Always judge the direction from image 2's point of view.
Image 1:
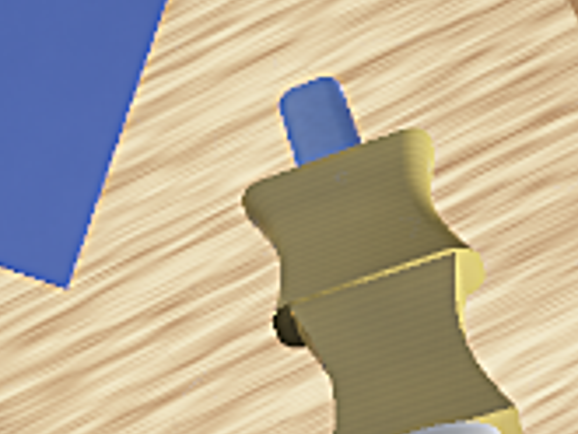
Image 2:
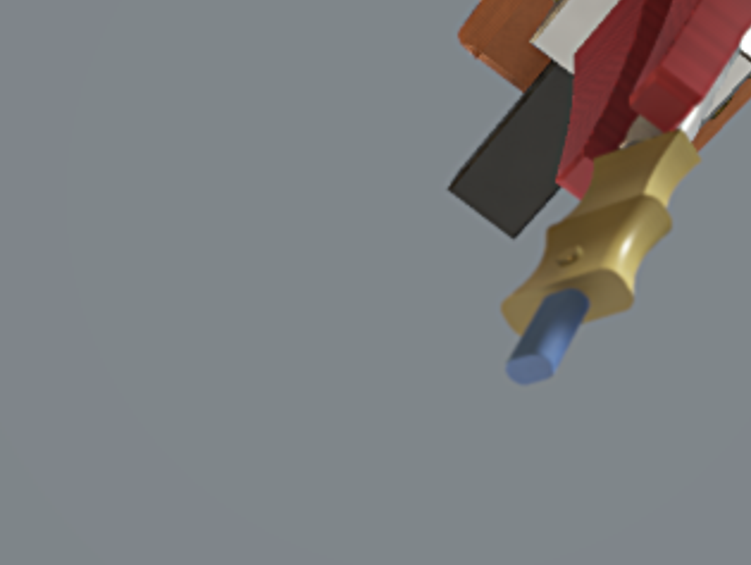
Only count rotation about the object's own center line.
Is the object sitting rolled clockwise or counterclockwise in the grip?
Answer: clockwise

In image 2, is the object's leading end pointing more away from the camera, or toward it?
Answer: toward
